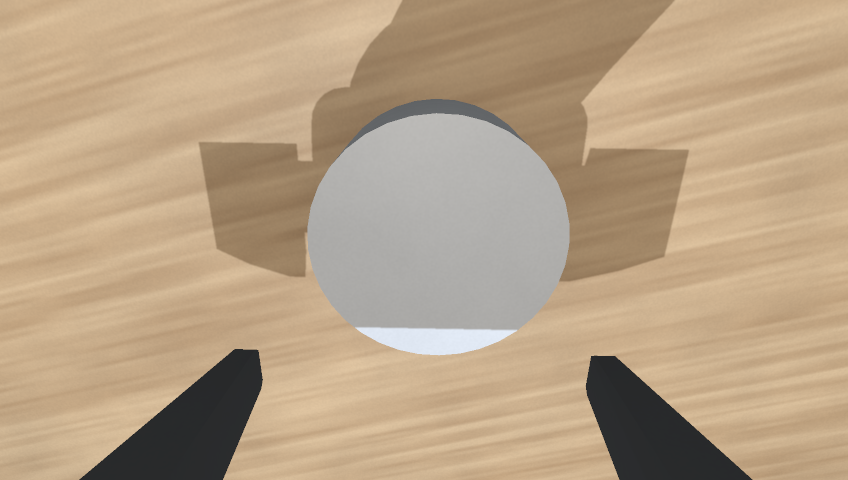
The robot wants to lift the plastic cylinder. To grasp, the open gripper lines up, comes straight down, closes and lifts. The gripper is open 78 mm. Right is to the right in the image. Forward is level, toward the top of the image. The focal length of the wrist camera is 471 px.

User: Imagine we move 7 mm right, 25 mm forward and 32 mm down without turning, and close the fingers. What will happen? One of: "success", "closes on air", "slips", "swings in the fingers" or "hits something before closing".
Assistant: success

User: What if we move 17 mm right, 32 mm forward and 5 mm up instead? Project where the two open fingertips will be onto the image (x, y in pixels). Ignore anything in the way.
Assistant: (313, 250) and (702, 257)

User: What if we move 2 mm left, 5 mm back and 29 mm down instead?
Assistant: (288, 318) and (548, 323)

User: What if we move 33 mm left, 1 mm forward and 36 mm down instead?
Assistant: (191, 286) and (443, 291)
